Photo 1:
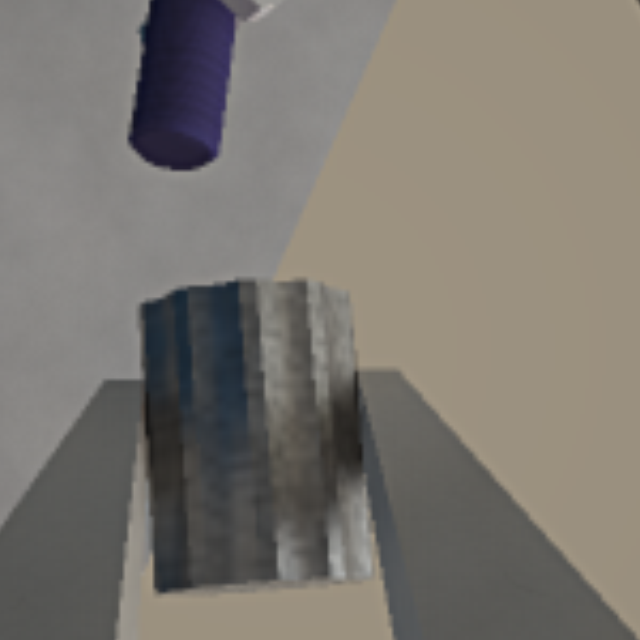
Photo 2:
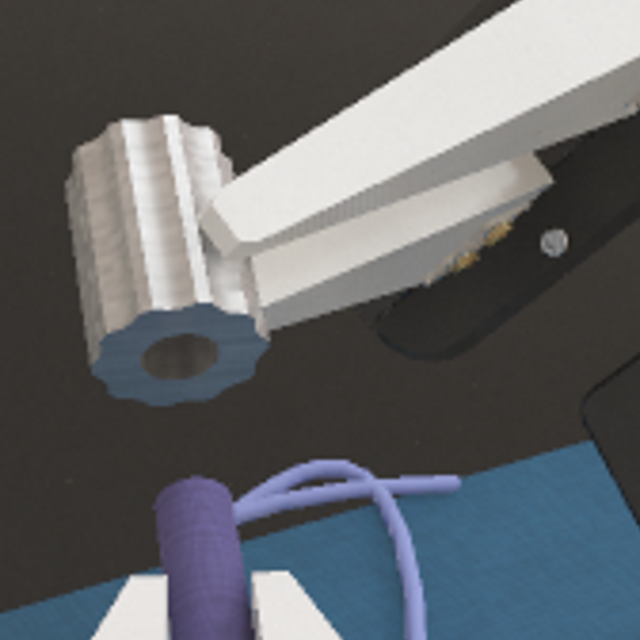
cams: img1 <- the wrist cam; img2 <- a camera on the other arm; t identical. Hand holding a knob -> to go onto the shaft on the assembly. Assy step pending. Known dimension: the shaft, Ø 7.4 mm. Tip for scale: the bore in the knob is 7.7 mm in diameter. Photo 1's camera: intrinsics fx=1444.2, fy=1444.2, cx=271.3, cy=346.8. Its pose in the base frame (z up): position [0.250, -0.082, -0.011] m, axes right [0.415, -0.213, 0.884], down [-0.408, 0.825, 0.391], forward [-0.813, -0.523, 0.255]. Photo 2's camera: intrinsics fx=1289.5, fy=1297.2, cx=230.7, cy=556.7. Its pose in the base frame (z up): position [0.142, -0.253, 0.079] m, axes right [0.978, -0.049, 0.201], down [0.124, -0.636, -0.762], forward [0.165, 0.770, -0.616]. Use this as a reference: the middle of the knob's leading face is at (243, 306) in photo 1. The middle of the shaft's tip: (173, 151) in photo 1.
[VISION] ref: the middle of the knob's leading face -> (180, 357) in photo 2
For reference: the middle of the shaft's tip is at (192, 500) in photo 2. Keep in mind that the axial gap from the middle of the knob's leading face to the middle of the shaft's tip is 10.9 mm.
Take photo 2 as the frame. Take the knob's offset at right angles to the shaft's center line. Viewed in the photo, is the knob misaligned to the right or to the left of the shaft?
Right
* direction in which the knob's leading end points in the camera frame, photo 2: [0.16, 0.90, -0.41]
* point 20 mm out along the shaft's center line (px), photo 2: (171, 358)
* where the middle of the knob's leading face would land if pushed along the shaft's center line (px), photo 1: (258, 186)
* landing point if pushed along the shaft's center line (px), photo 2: (192, 439)
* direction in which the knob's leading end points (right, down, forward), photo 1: [-0.07, -0.98, 0.20]
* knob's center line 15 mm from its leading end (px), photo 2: (158, 233)
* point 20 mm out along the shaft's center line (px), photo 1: (140, 382)
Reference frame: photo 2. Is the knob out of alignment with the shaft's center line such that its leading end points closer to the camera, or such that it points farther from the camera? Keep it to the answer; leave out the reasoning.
farther
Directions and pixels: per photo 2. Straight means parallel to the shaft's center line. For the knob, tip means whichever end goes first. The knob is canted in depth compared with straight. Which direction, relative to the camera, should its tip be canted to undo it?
Toward the camera
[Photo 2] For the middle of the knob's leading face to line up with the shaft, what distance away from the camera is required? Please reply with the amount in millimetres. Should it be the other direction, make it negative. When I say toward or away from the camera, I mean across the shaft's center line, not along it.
8
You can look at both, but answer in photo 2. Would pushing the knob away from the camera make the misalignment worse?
No
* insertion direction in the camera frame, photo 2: [0.13, 0.77, -0.62]
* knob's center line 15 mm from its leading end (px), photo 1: (257, 491)
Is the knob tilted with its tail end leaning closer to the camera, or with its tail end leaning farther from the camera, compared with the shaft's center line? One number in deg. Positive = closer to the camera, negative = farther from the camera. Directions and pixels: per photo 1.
-9
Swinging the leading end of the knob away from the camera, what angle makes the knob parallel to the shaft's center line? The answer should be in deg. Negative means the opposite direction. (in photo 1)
9
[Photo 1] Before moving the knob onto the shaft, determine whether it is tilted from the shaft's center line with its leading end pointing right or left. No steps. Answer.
left
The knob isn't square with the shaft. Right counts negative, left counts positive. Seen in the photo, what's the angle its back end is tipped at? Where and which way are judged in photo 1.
-11°
